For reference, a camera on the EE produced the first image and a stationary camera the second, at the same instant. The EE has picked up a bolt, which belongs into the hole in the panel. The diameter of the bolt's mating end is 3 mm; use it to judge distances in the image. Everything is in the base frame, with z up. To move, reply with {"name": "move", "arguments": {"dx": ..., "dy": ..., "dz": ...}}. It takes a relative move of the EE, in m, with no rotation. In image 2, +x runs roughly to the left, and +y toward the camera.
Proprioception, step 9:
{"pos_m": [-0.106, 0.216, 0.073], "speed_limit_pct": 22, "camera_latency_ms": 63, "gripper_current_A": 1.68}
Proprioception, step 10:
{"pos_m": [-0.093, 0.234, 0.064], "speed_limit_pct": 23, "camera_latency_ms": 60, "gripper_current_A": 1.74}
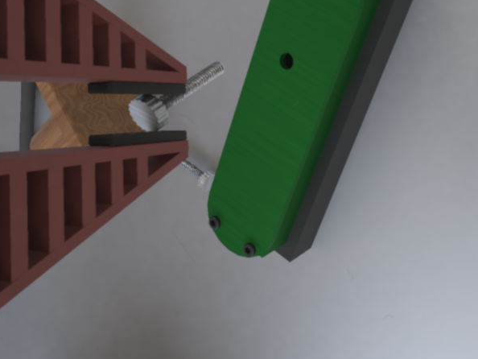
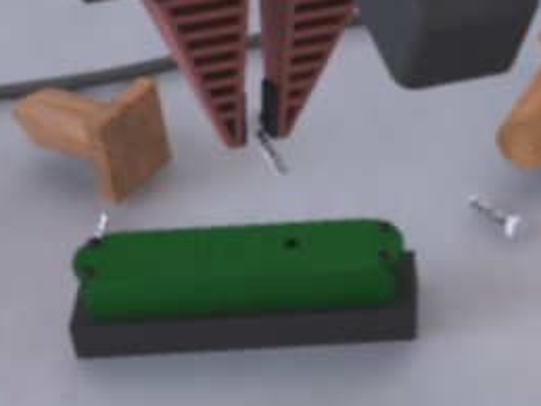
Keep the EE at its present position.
{"name": "move", "arguments": {"dx": 0.000, "dy": 0.000, "dz": 0.000}}

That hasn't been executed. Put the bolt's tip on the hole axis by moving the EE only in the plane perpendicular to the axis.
{"name": "move", "arguments": {"dx": 0.001, "dy": 0.000, "dz": 0.000}}

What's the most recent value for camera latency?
60 ms
